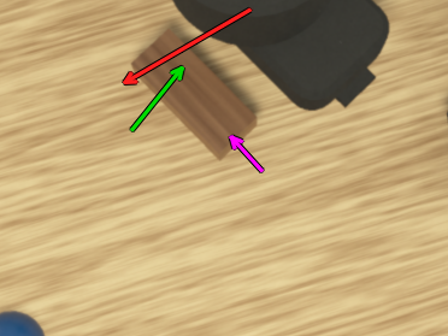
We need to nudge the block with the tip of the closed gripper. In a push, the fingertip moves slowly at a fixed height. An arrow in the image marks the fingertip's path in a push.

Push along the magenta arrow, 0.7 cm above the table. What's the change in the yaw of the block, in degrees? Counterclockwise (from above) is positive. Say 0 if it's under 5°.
0
